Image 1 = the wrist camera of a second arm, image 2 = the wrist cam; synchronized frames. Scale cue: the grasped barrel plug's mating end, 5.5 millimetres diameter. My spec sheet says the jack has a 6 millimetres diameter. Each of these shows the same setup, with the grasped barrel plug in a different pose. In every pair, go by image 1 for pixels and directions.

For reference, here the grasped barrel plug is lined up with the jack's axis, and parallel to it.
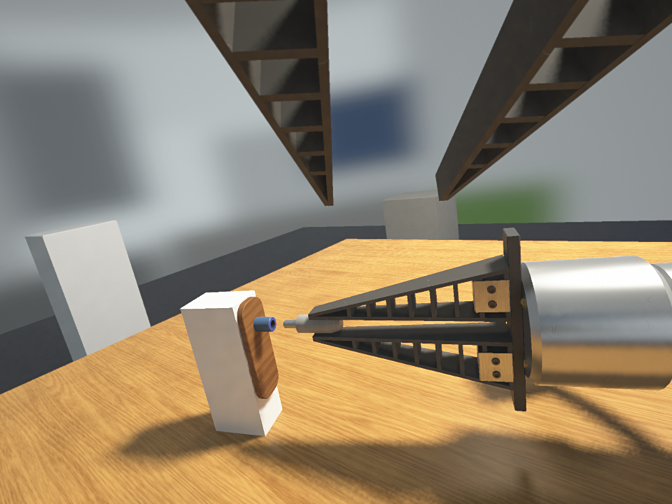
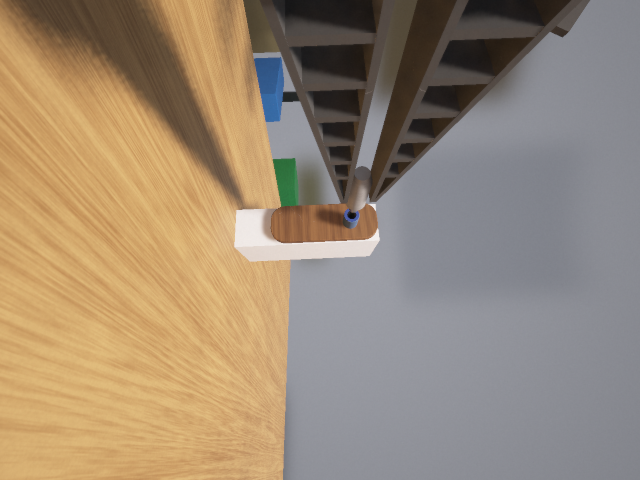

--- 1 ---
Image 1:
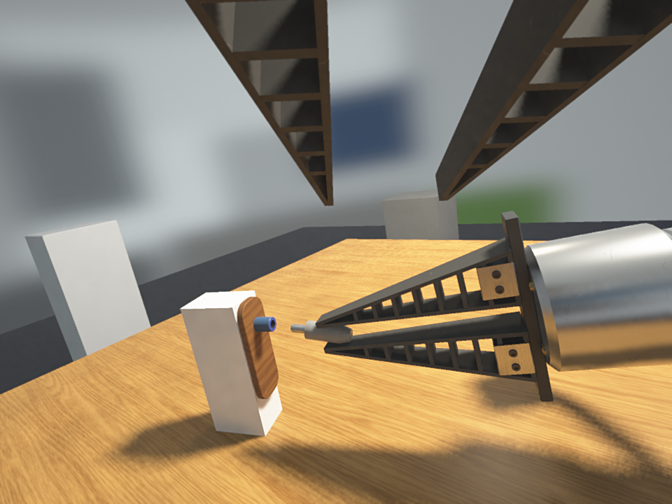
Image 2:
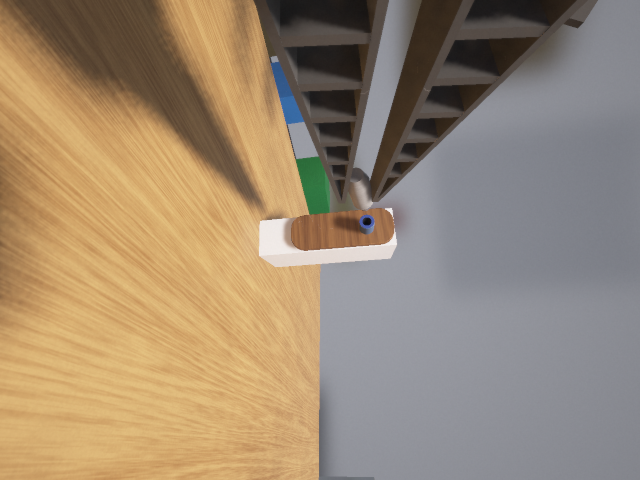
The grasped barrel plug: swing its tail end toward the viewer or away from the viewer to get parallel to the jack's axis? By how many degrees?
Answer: toward, 4.1 degrees

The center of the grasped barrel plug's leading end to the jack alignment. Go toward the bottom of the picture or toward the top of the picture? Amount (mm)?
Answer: up, 2.4 mm

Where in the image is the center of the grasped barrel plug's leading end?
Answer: (291, 327)

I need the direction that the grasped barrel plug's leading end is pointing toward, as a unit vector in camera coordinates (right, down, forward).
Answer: [-0.96, -0.05, 0.28]

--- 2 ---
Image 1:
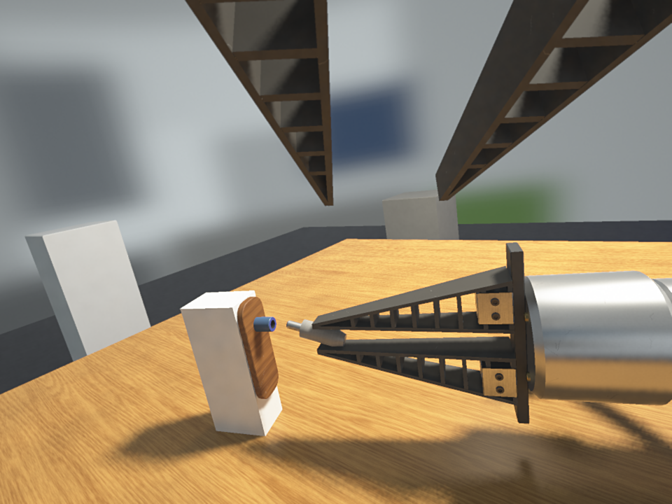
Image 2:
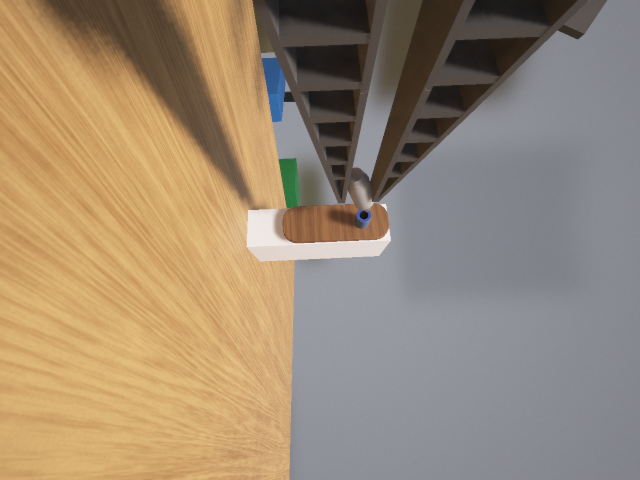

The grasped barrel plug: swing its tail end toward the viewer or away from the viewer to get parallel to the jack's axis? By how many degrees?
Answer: toward, 7.9 degrees

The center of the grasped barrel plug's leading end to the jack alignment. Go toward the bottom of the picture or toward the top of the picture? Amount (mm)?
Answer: 0.0 mm

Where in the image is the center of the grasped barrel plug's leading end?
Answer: (287, 324)

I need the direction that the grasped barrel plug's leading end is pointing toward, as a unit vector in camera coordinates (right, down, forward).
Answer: [-0.95, -0.21, 0.24]

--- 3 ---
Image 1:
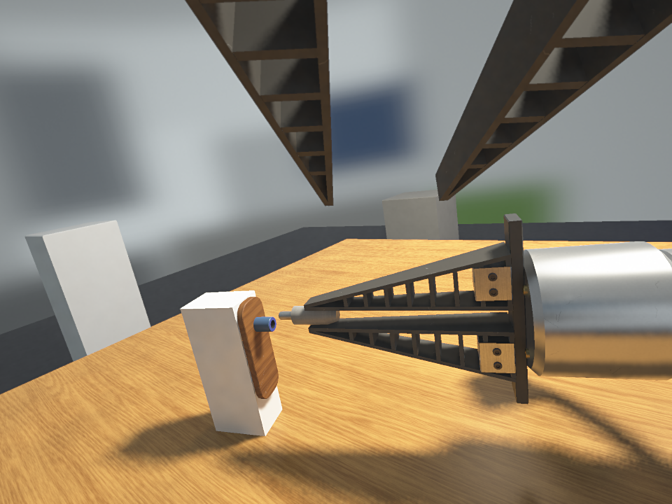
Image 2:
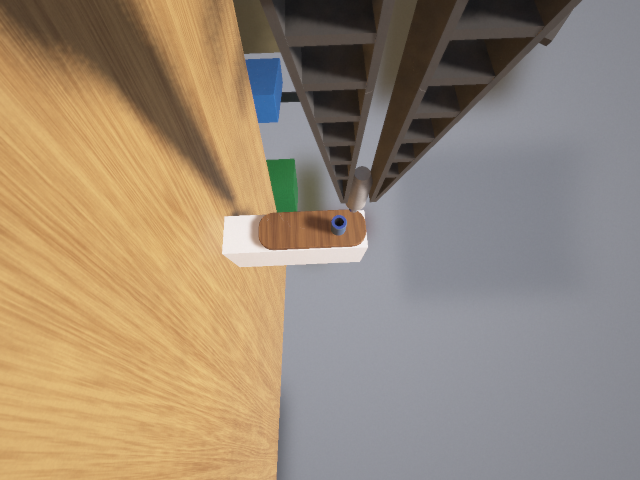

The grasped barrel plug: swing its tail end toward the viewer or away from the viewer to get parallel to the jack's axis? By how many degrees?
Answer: 0.0 degrees

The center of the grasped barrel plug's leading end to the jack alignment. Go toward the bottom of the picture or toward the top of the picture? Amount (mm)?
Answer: down, 5.5 mm

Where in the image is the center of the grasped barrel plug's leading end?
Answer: (279, 315)

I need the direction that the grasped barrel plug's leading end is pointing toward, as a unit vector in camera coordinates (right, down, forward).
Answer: [-0.94, 0.08, 0.33]

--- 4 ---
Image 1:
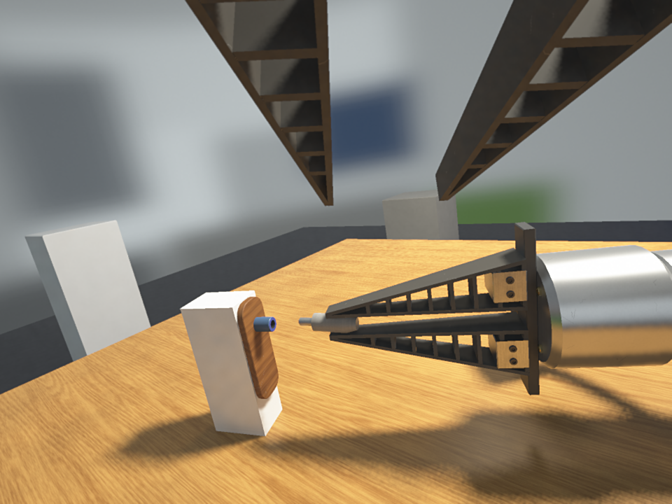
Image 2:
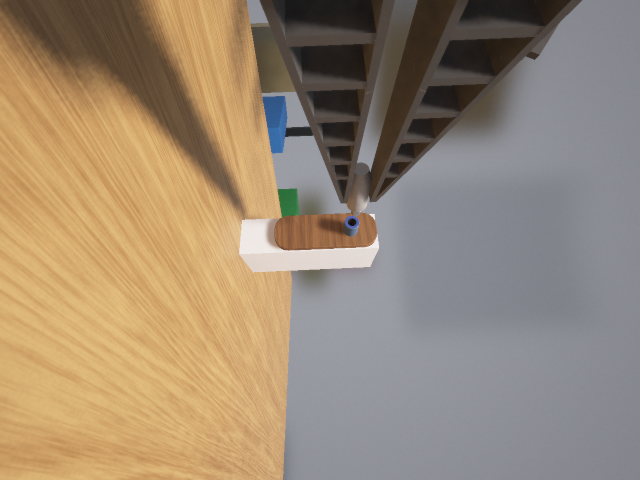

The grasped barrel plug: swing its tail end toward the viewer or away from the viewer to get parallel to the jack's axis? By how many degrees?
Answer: away, 0.3 degrees

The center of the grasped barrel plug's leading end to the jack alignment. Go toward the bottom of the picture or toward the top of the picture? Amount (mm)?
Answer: down, 1.7 mm

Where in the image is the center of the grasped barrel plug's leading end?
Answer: (299, 321)

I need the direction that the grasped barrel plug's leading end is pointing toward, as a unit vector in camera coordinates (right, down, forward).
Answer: [-0.94, 0.03, 0.34]
